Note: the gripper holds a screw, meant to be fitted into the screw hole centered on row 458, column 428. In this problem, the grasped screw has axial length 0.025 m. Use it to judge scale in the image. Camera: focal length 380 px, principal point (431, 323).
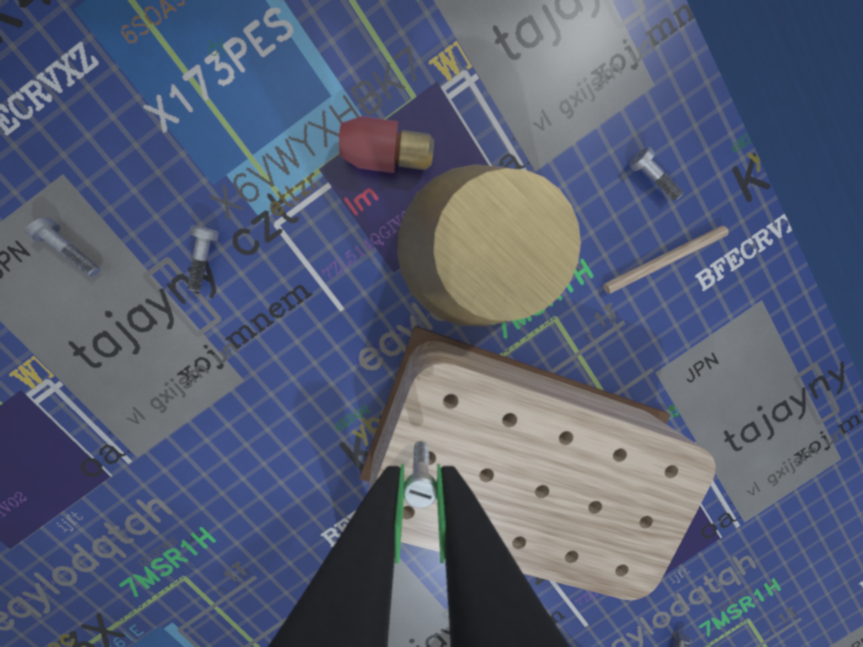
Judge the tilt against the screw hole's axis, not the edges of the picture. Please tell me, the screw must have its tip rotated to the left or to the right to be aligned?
To the left.

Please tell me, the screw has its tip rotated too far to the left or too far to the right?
Too far to the right.

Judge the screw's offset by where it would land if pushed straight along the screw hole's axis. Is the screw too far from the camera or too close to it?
Too close to the camera, by 8.3 mm.

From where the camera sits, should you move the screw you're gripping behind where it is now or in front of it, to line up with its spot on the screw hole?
Behind

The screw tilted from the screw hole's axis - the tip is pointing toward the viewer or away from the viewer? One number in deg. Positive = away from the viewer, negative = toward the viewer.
-1.5

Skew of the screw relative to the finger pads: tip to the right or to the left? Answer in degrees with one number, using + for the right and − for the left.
0.0
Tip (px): (420, 446)
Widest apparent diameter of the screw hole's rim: 16 px
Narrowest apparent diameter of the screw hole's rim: 14 px
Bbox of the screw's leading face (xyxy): [413, 440, 427, 453]
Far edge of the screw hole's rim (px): (429, 465)
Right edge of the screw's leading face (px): (428, 446)
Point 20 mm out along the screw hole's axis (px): (433, 492)
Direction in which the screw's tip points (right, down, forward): [-0.02, -0.22, 0.98]
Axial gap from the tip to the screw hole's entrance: 6.4 mm
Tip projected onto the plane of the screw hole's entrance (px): (419, 437)
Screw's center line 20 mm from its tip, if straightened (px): (424, 481)
